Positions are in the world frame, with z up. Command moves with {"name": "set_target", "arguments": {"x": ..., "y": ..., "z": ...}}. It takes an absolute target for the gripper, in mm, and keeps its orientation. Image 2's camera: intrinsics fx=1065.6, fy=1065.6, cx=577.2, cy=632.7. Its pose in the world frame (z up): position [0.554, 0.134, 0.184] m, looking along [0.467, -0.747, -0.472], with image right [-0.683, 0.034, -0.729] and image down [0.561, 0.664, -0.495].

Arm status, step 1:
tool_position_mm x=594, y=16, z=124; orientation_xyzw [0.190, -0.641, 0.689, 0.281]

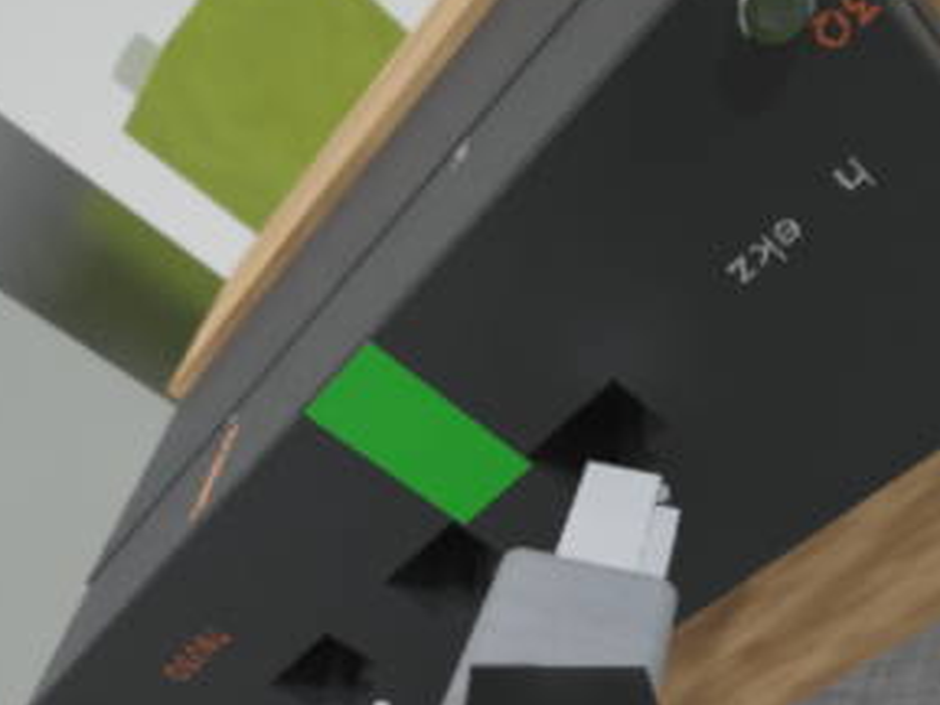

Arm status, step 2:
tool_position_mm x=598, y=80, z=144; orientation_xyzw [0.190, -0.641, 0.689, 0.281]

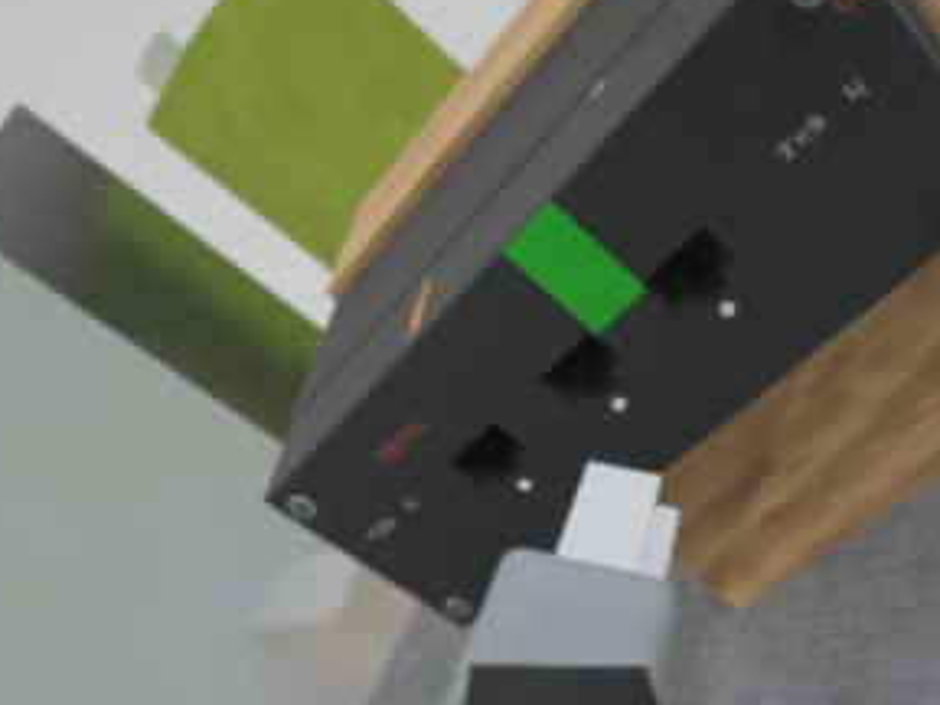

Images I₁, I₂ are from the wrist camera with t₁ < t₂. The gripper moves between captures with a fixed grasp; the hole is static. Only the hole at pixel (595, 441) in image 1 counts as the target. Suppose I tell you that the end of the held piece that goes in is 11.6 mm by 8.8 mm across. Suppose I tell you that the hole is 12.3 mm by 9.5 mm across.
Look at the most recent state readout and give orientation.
[0.190, -0.641, 0.689, 0.281]

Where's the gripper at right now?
x=598, y=80, z=144

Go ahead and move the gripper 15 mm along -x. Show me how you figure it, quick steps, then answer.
Now at x=598, y=80, z=144
Move by x=-15, y=0, z=0
x: 598 - 15 = 583
y: 80 + 0 = 80
z: 144 + 0 = 144
=> {"name": "set_target", "arguments": {"x": 583, "y": 80, "z": 144}}

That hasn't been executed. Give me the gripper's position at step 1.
x=594, y=16, z=124
